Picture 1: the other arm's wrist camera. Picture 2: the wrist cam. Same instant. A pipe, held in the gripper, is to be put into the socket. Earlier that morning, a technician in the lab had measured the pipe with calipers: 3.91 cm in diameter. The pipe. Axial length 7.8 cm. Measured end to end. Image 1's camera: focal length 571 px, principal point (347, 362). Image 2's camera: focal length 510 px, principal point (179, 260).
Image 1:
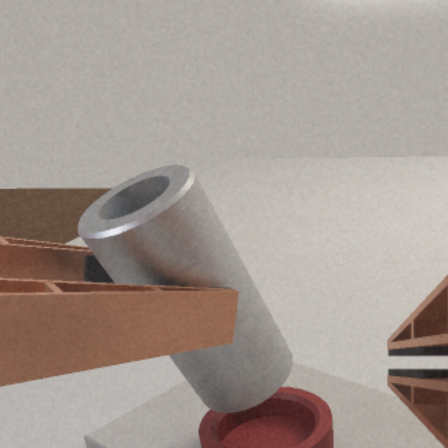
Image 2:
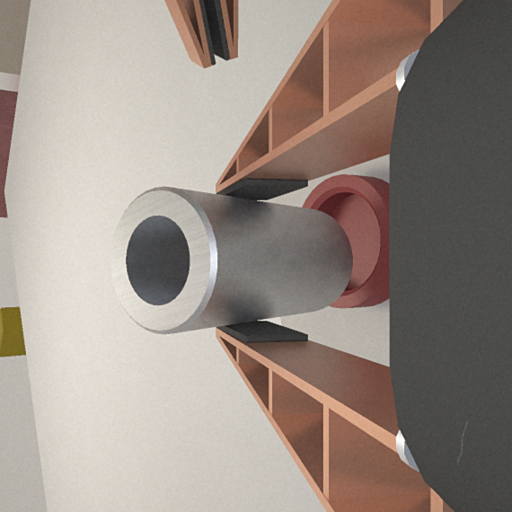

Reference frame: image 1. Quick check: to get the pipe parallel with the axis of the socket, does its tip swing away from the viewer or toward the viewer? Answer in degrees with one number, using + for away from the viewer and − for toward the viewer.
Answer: -10
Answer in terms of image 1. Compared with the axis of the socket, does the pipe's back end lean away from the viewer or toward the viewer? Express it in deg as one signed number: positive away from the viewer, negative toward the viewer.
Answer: -10
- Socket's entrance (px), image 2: (337, 241)
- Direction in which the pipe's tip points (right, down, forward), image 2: [0.67, 0.00, 0.74]
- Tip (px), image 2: (302, 260)
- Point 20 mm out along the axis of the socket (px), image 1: (260, 377)
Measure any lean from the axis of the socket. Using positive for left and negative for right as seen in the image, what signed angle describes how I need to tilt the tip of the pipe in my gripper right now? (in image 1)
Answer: 19°
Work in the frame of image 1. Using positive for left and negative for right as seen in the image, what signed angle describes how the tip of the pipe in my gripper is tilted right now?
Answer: -19°
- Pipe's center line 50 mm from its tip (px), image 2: (222, 260)
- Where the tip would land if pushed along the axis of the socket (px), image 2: (340, 260)
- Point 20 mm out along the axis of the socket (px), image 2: (297, 240)
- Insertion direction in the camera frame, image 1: [0.04, 0.88, 0.48]
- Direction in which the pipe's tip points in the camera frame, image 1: [0.32, 0.69, 0.65]
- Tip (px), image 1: (246, 374)
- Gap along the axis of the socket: 1.90 cm
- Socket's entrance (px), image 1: (266, 420)
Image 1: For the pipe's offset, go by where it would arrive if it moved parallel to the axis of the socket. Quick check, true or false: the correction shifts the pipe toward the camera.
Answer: True
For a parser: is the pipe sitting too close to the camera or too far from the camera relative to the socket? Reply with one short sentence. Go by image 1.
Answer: It is too far from the camera.
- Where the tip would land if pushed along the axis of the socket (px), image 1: (252, 414)
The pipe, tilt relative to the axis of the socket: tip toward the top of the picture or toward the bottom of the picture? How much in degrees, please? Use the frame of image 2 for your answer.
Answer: Down, 1°
